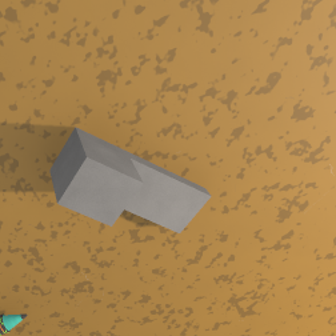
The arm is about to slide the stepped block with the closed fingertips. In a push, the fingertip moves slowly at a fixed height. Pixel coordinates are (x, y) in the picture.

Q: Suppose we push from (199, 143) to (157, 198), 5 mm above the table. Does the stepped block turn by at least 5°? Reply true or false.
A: true
